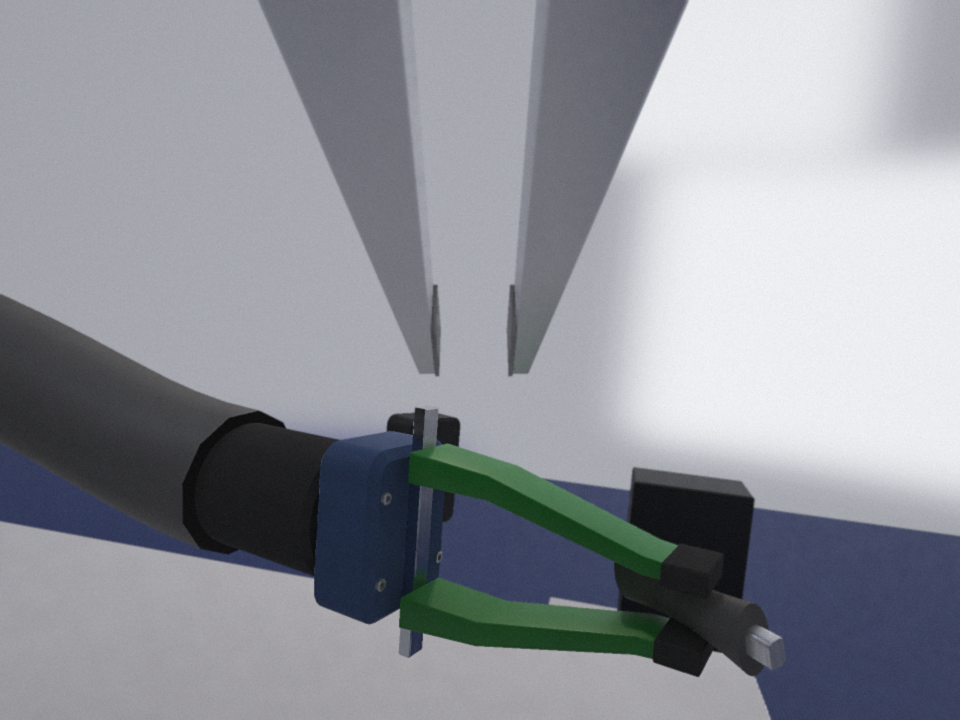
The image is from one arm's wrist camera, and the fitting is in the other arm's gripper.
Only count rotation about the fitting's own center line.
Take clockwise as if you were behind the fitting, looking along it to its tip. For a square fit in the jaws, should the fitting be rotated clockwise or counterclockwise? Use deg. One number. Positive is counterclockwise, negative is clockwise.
17
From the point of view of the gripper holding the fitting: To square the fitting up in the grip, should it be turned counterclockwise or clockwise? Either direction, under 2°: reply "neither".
Counterclockwise
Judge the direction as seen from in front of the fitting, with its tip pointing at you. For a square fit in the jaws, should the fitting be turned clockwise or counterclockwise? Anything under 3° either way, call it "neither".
Clockwise
